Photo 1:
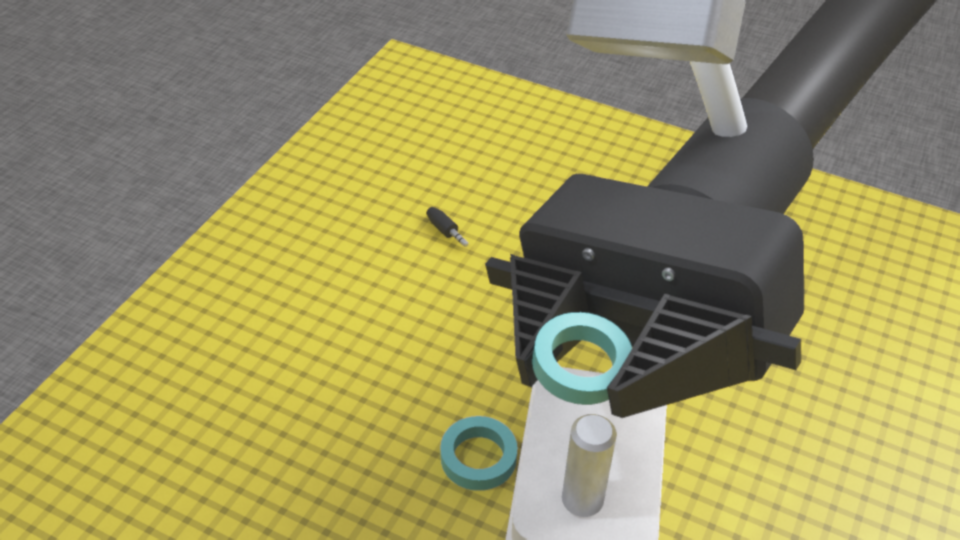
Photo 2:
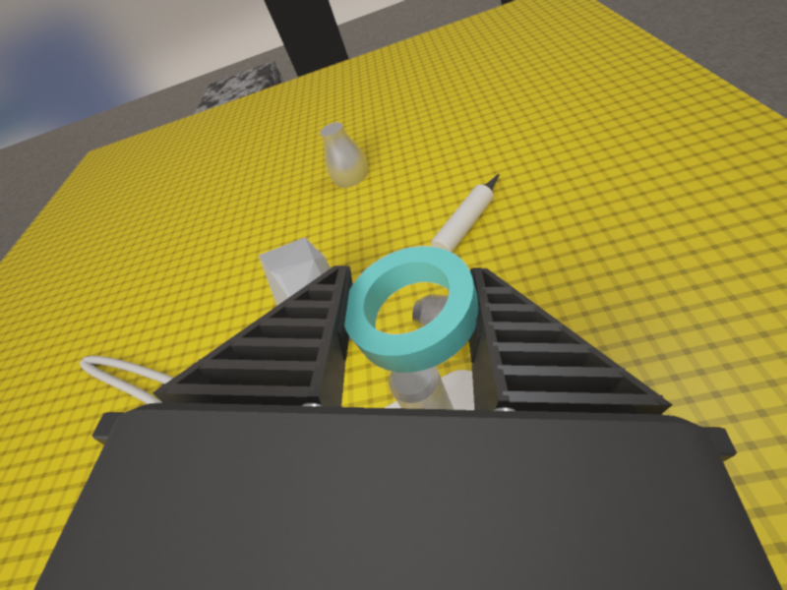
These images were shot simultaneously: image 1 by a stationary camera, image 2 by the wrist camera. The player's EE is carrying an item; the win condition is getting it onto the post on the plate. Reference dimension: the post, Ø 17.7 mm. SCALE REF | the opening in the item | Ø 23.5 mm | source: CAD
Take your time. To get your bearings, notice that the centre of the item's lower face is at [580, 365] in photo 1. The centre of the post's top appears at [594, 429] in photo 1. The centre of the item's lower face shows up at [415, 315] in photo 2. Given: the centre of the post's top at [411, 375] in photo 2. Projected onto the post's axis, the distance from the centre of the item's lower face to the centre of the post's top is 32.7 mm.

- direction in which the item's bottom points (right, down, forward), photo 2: [0.33, 0.61, 0.72]
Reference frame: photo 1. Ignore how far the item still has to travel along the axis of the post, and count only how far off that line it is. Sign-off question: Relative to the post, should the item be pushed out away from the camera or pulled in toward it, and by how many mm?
In toward the camera, 3.4 mm
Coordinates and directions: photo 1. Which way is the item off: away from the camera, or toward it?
away
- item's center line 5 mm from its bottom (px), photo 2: [409, 304]
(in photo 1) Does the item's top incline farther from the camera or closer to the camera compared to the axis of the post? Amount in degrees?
closer, 1°
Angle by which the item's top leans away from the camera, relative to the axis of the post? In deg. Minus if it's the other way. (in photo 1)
-1
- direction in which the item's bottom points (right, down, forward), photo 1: [-0.07, 0.67, 0.74]
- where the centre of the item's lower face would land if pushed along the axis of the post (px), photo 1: [573, 418]
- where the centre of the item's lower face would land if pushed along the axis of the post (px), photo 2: [438, 372]
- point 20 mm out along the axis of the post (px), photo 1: [599, 397]
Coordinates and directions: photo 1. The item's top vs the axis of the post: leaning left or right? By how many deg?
right, 3°
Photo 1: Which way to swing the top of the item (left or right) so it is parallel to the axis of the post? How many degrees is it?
left, 3°
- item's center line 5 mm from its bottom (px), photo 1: [582, 357]
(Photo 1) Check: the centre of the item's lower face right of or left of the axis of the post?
left
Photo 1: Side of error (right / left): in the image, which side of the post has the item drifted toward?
Left
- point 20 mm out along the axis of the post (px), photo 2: [395, 344]
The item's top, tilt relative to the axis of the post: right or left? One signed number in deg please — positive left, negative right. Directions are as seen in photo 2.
3
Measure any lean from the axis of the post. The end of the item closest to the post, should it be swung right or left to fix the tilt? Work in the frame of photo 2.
It should be swung left.
